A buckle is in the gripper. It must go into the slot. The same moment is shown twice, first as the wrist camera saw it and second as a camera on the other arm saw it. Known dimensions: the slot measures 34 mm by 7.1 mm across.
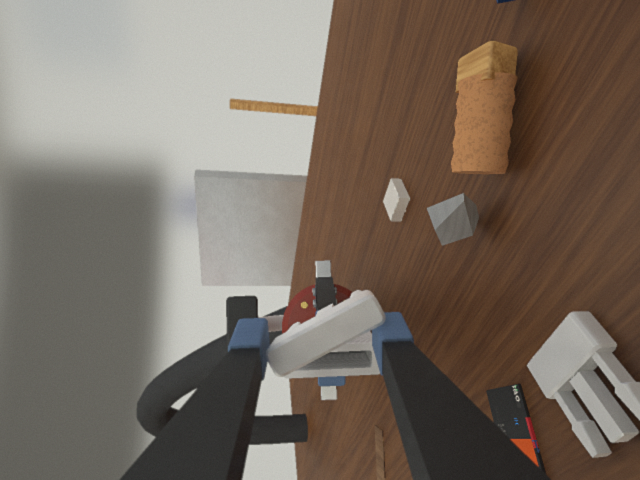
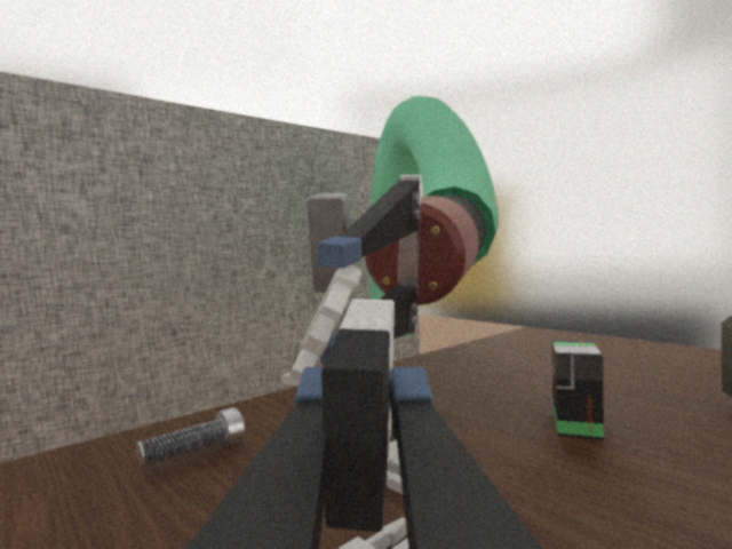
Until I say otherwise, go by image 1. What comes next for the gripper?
Tilt the buckle's tail end 4° right, pivoting on its leading end. Turn it 26° clockwise, as seen from its tail end. Shift the buckle 1.2 mm right and 20.3 mm down in the image. Then push it straight in.

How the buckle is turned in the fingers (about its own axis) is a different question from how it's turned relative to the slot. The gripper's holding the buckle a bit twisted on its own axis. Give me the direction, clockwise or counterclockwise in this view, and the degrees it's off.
Counterclockwise, 26°

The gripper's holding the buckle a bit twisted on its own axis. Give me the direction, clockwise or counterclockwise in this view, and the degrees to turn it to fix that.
Clockwise, 26°
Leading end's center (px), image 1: (329, 314)
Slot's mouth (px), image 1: (331, 360)
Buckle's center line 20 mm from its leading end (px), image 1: (327, 324)
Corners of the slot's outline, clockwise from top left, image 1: (290, 353), (371, 350), (372, 367), (290, 371)
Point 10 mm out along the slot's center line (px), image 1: (332, 367)
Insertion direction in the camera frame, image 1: [0.00, 0.03, 1.00]
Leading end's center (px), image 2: (314, 345)
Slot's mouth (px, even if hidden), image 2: (372, 359)
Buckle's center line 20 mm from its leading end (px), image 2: (325, 321)
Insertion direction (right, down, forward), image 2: [-0.11, 0.25, -0.96]
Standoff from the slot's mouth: 8.1 mm
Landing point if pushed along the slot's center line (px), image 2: (309, 355)
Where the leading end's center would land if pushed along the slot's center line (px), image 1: (328, 311)

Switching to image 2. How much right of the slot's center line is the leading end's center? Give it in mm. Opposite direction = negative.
-19.3

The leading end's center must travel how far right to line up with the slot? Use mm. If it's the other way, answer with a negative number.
19.3
